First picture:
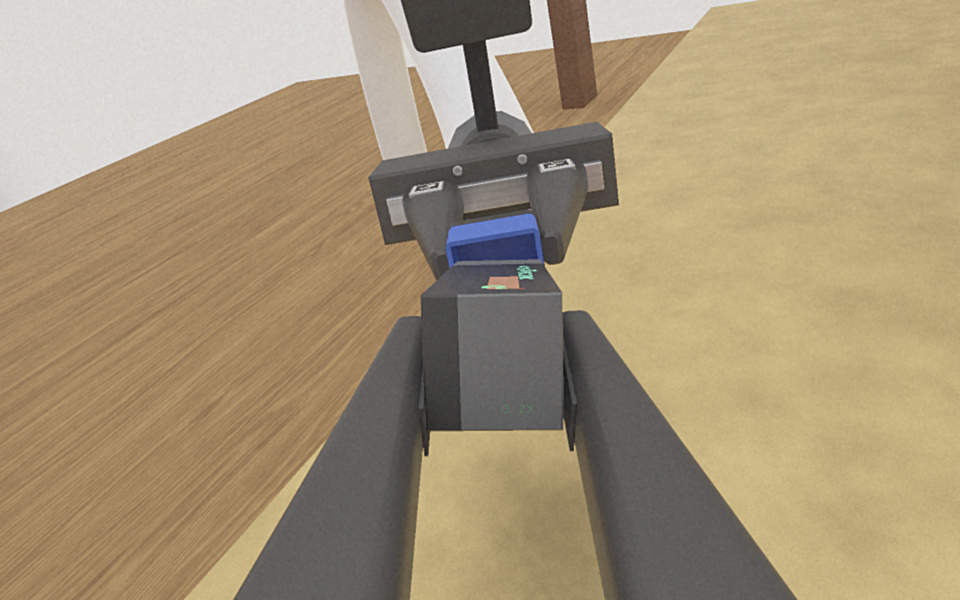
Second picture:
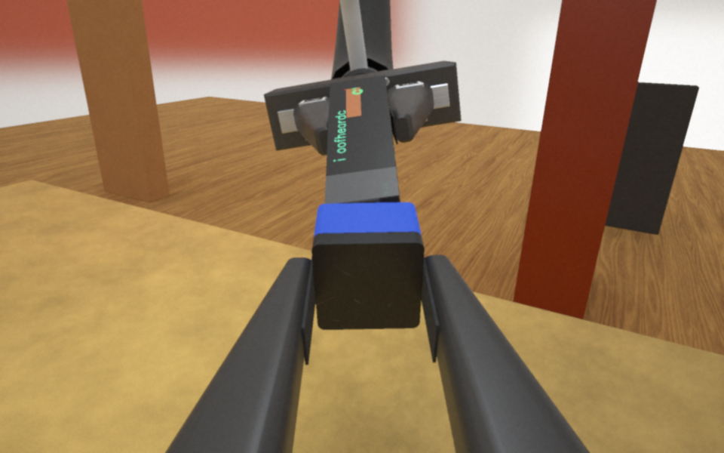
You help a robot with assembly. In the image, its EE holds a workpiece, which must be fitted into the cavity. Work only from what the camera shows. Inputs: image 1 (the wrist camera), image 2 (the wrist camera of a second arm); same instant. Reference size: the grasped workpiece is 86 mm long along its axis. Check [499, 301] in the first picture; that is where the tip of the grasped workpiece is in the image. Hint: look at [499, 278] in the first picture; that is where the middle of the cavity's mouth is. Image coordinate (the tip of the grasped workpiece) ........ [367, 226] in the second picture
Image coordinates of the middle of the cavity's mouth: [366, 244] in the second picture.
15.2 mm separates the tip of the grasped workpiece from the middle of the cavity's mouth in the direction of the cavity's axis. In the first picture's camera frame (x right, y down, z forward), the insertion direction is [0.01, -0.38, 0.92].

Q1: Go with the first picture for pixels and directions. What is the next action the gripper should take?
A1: Swing the workpiece's back end 15.1° away from the viewer, pivoting on its tip. Roll it 8.3° anticlockwise, as seen from its back end. Move the workpiece 0.002 m toward the viewer. Then push it straight in.

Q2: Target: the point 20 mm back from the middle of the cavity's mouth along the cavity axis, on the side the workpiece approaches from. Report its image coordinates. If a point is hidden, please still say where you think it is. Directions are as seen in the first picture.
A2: [500, 301]

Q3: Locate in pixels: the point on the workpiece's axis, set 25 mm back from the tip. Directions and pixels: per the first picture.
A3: [498, 313]

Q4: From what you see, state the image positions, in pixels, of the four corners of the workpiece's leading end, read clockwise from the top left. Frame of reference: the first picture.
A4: [458, 262], [538, 260], [540, 339], [461, 340]

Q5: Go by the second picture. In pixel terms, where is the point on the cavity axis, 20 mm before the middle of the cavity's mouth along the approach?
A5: [365, 215]

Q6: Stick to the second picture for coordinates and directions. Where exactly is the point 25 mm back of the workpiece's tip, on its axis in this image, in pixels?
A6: [365, 182]

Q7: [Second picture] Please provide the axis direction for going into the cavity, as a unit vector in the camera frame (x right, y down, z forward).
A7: [0.01, 0.50, -0.86]

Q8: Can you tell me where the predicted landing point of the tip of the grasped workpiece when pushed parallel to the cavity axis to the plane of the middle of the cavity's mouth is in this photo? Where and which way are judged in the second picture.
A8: [367, 249]

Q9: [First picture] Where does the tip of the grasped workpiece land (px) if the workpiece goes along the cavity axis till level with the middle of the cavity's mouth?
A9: [498, 284]
